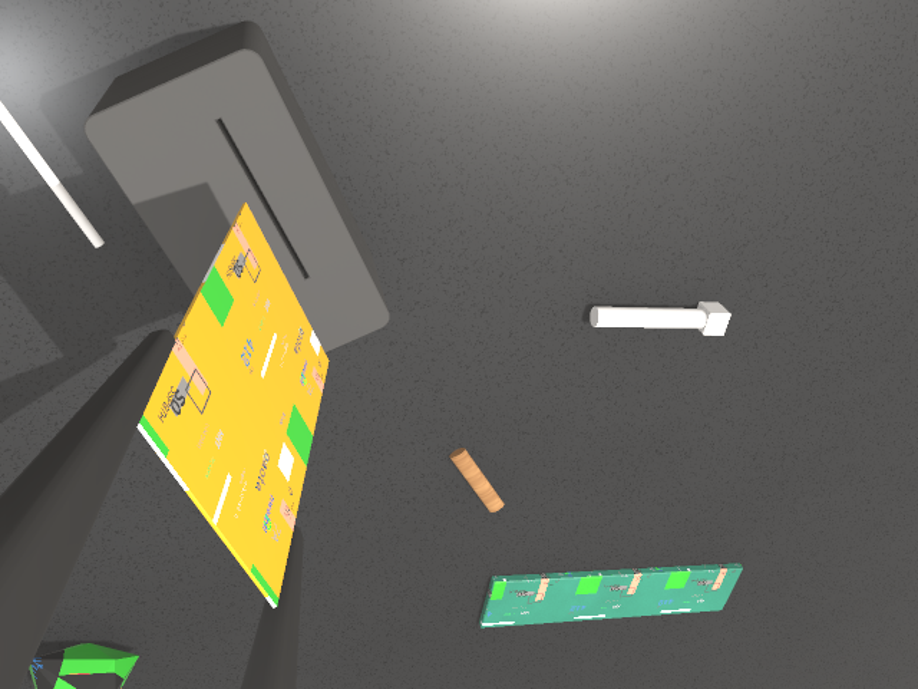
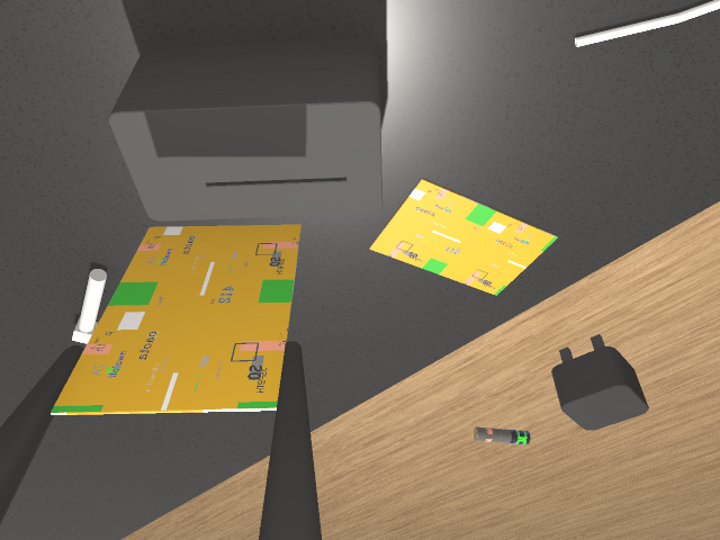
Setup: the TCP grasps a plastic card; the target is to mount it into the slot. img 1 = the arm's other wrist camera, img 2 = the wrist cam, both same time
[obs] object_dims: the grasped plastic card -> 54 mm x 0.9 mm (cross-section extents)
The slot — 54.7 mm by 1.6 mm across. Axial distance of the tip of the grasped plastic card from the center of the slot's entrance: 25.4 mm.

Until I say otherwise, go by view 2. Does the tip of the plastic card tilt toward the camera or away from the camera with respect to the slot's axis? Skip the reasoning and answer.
away
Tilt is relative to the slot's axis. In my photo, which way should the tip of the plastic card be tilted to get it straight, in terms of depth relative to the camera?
Toward the camera
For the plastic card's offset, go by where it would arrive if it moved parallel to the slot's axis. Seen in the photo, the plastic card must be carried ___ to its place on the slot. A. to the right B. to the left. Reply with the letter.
A
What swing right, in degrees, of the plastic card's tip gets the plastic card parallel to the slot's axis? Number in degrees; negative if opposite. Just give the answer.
-3
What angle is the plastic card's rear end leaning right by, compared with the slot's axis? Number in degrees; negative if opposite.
-3
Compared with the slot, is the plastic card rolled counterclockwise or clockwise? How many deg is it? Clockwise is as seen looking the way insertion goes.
2° clockwise
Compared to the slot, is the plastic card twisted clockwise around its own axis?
yes
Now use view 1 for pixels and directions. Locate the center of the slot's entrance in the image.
(265,204)
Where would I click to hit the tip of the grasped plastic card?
(289,287)
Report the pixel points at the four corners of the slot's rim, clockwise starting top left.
(216,123), (222,121), (308,275), (303,277)
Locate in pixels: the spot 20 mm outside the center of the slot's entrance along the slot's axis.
(266,231)
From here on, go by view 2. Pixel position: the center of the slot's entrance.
(276,182)
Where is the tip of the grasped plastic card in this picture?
(225,226)
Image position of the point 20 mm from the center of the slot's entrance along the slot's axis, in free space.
(271,217)
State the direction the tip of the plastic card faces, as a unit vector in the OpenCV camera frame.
[-0.02, -0.57, 0.82]
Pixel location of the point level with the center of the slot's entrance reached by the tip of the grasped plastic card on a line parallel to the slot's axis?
(235,181)
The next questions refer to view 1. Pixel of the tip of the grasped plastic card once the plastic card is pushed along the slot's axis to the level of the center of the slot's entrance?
(286,249)
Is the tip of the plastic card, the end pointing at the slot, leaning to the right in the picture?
Yes
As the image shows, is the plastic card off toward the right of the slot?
Yes
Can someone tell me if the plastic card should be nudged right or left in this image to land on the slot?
It should be nudged left.
